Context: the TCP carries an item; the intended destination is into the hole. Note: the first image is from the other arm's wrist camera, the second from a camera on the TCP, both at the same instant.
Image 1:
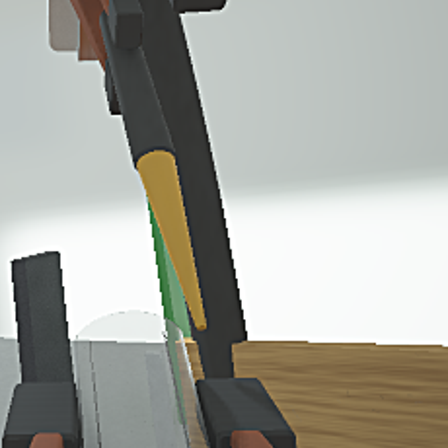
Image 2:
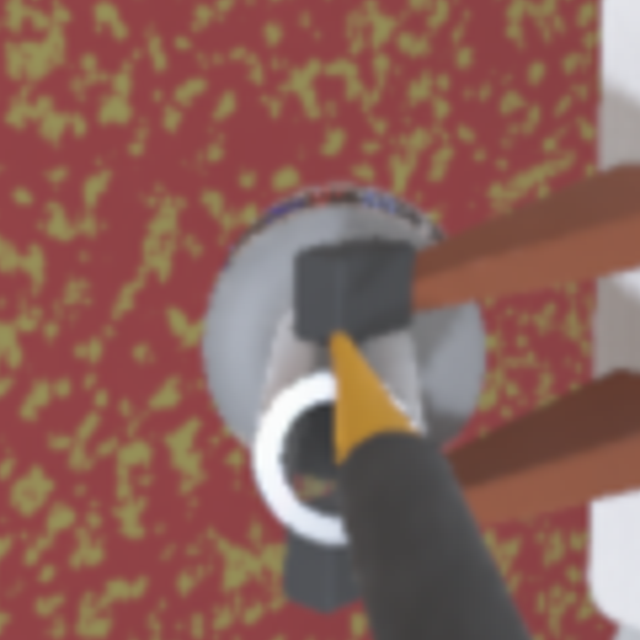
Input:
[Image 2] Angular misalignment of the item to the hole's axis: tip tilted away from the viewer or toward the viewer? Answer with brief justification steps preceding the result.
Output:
Tip at (339, 341)
50 mm back along its center line: (412, 540)
If it were straight, that would be at (330, 518)
The difference has a component of 17.6 px away from the viewer
At about 12.94 px/mm, that's 17.6 / 12.94 = 1.4 mm
Its rear end leans asin(1.4 / 50) = 2° that way, so its tip points toward the viewer
Final answer: Toward

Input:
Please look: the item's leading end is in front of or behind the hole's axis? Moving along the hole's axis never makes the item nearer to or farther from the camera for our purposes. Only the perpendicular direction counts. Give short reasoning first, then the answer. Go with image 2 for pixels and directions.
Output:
Image 2: tip at (339, 341), hole at (339, 458)
Image 1: tip at (201, 327), hole at (127, 342)
Let g be the gap along the axis, d the offset away from image 2's camera, and s the offset to the right in image 2
s ≈ -0.5 mm
In image 2 it looks -12.2 mm out along the axis: 0.33 g + 0.94 d = -12.2
In image 1 it looks 1.0 mm out along the axis: 0.86 g + 0.04 d + 0.51 s = 1.0
Solving: g = 2.1 mm, d = -13.7 mm
Final answer: In front

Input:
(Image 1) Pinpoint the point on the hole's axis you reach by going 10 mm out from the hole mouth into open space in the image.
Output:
(120, 293)

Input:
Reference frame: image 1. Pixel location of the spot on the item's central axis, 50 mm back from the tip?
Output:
(146, 131)

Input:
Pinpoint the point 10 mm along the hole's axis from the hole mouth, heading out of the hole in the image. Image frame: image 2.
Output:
(337, 492)

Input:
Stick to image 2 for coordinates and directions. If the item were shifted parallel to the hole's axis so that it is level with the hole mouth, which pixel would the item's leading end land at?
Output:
(339, 335)

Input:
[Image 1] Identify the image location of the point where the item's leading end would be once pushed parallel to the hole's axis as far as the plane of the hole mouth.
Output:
(204, 338)

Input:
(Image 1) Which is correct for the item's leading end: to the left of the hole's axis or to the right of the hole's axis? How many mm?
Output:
Right, 13.4 mm

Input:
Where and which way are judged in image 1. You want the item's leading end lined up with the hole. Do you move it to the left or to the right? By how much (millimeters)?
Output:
Left, 13.4 mm

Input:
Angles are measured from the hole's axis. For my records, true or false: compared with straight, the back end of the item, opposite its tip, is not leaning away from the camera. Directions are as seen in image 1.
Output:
True

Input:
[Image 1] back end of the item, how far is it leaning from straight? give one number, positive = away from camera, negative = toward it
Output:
-8°
